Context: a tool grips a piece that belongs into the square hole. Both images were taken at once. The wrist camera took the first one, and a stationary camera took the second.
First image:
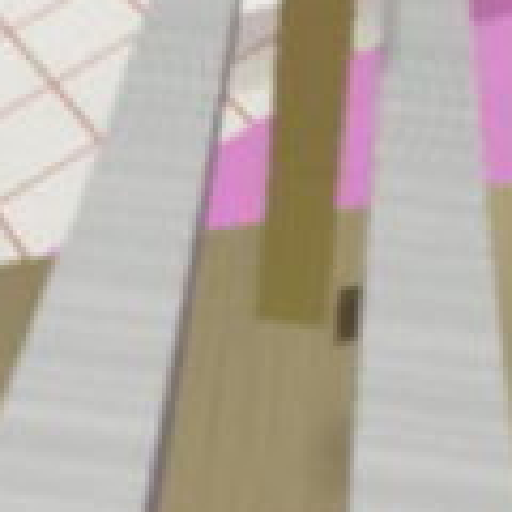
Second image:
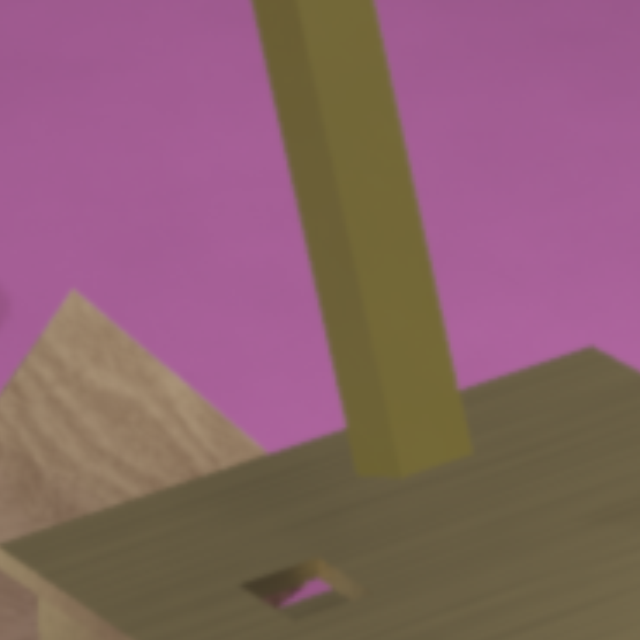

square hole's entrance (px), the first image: [371, 311]
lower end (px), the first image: [293, 298]
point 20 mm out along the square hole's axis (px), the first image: [321, 178]
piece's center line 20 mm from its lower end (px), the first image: [305, 155]
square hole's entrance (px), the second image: [305, 589]
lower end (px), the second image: [414, 464]
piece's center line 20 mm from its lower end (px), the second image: [364, 235]
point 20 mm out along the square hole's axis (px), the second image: [301, 378]
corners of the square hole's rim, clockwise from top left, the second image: [238, 585], [317, 557], [373, 593], [293, 621]
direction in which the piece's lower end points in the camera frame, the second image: [0.24, 0.94, 0.24]
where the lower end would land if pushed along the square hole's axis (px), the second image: [415, 584]
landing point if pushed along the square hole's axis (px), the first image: [323, 373]

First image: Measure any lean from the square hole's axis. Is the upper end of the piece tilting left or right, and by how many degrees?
Right, 19 degrees

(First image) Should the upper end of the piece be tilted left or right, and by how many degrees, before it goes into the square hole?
Left, 19 degrees

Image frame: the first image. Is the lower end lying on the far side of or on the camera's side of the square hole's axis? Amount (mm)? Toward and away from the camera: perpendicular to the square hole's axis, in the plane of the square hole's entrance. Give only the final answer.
6 mm to the camera's side

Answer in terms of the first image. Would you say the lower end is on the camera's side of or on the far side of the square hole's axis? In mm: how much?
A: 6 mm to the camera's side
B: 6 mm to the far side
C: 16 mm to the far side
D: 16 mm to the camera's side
A

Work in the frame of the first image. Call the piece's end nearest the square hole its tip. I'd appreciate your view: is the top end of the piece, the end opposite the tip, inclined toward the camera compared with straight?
Yes
